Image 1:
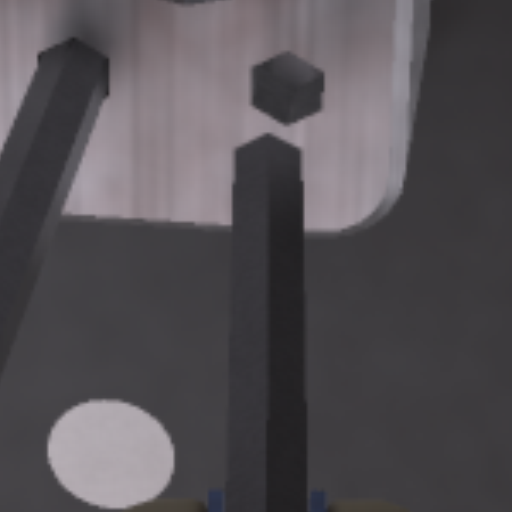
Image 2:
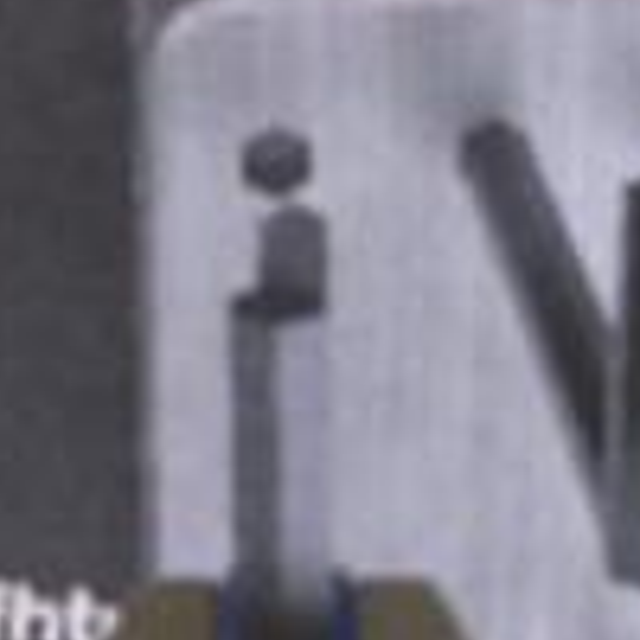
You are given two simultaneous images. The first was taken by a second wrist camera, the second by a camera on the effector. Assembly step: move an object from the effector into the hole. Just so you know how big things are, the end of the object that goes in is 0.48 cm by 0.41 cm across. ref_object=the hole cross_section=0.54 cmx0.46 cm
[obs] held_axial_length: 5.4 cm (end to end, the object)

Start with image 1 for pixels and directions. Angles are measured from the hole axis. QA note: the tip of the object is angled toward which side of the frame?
Left
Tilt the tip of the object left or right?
Right
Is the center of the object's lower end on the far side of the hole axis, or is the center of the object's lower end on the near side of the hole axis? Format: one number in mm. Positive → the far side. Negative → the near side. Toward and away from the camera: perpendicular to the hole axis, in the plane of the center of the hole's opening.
0.0
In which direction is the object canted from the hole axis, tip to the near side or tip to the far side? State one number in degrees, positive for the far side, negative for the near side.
-1.6
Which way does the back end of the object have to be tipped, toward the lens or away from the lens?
Toward the lens
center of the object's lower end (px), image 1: (268, 164)
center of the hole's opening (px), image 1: (287, 88)
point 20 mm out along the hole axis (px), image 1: (249, 237)
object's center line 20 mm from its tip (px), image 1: (267, 346)
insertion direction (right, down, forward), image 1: [0.11, -0.49, 0.86]
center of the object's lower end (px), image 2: (295, 235)
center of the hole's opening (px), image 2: (277, 163)
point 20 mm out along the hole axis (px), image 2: (312, 306)
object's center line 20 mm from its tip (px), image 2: (291, 378)
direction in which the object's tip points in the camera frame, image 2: [-0.02, -0.39, 0.92]
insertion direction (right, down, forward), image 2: [-0.13, -0.43, 0.89]
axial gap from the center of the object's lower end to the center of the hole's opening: 10.6 mm
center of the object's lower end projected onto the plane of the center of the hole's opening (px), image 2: (277, 163)
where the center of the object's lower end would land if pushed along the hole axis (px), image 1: (287, 88)
